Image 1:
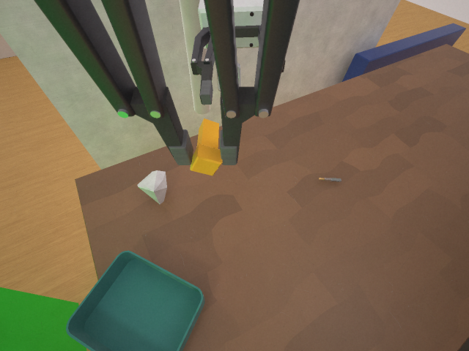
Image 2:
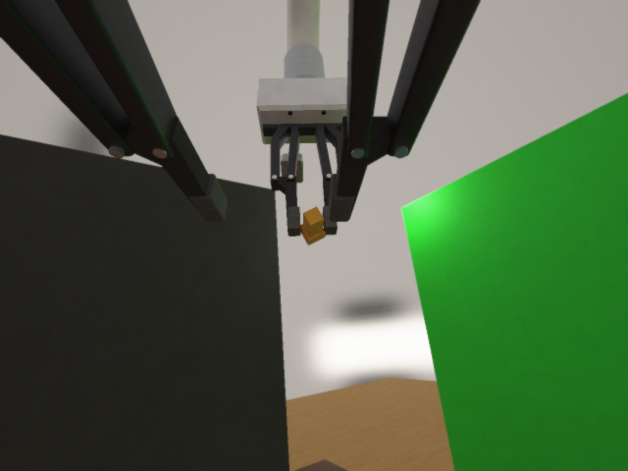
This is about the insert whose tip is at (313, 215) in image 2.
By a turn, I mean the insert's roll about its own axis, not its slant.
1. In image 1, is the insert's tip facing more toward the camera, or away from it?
Away

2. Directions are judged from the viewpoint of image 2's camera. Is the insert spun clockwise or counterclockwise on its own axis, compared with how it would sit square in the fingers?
Counterclockwise

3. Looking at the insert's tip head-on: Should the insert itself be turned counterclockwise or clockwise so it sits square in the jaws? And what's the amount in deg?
25° clockwise

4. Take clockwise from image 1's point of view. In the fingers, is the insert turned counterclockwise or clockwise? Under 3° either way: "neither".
Clockwise
